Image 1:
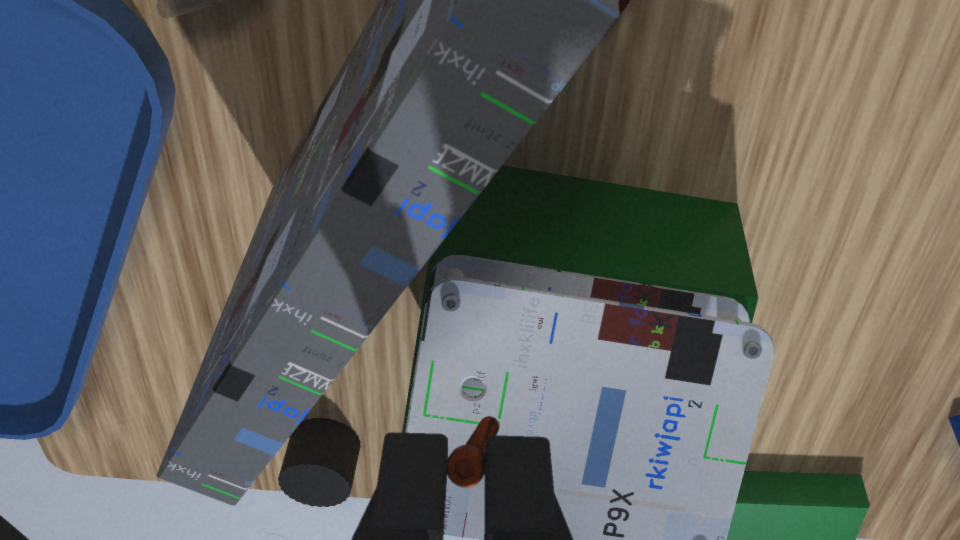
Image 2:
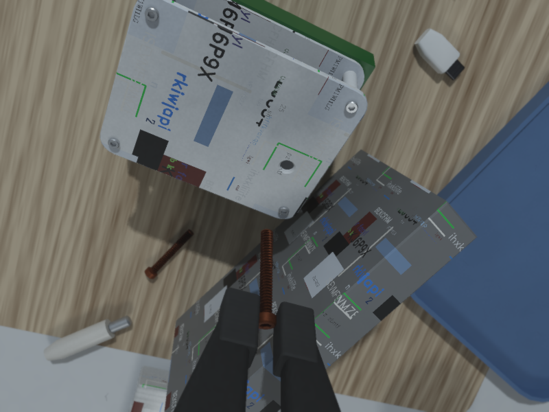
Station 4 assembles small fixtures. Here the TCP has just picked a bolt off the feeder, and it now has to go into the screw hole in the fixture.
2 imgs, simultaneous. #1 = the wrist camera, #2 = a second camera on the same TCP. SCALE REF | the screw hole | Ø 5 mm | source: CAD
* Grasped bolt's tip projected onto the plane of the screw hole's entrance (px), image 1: (487, 369)
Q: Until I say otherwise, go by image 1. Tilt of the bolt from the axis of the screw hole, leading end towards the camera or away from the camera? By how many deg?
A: Away, 12°
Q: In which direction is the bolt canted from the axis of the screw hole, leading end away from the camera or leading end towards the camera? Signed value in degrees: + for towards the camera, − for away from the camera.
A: -12
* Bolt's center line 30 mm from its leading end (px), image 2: (265, 321)
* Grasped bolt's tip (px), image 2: (266, 231)
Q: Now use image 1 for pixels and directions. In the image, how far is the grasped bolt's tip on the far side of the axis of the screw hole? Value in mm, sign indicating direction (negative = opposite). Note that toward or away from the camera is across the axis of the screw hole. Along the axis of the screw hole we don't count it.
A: -4.7
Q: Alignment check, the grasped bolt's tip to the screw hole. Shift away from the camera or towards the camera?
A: Away
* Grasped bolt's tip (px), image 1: (489, 426)
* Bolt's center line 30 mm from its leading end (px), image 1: (466, 466)
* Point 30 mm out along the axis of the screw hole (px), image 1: (472, 448)
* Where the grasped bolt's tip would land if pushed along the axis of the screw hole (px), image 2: (274, 174)
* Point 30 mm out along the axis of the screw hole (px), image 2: (280, 224)
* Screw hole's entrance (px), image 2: (286, 167)
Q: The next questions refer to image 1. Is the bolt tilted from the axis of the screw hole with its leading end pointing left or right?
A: Right
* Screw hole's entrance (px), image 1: (473, 388)
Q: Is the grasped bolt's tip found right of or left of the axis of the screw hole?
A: Right
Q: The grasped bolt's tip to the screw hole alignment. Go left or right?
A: Left
